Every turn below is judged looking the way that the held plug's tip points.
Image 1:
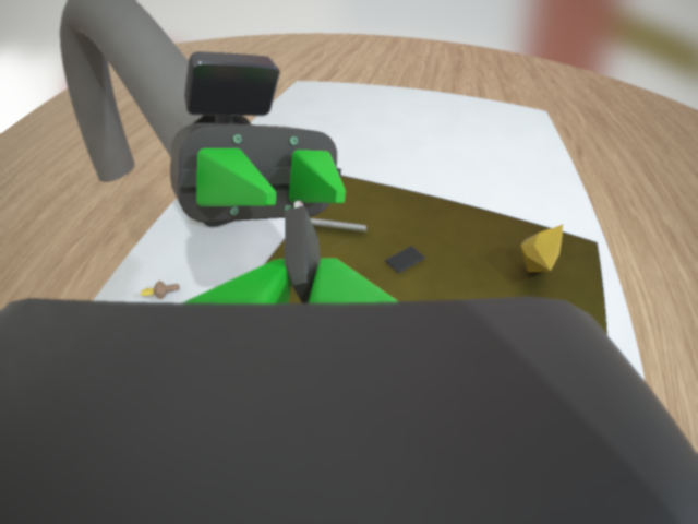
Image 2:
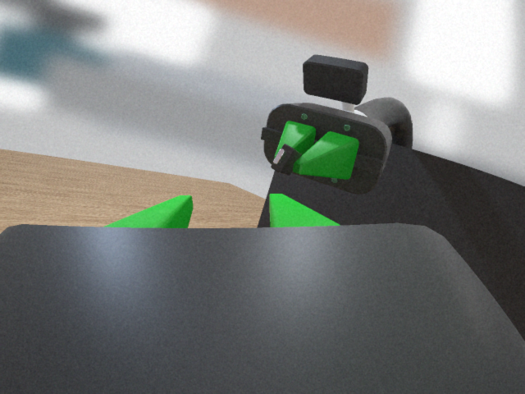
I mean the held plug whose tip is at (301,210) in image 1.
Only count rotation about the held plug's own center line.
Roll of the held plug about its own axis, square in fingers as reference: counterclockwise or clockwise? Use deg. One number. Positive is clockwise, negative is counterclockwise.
-13

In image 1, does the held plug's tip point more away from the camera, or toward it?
away

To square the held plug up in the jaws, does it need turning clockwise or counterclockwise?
clockwise
